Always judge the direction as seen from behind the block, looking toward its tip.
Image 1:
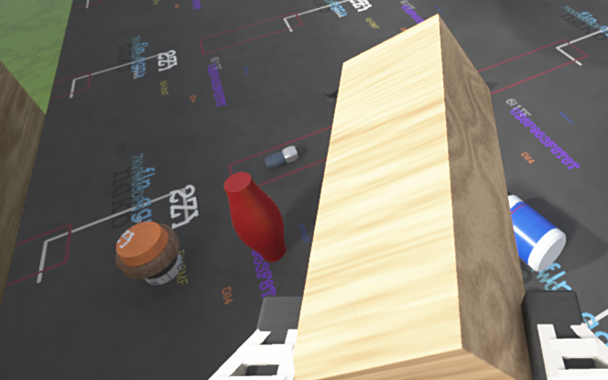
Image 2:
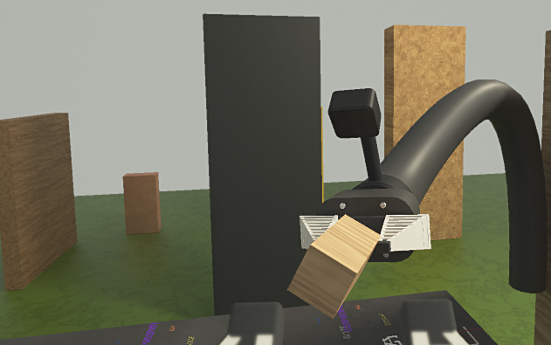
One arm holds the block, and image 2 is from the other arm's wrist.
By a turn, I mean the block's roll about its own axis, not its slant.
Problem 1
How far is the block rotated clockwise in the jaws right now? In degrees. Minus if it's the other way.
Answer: -31
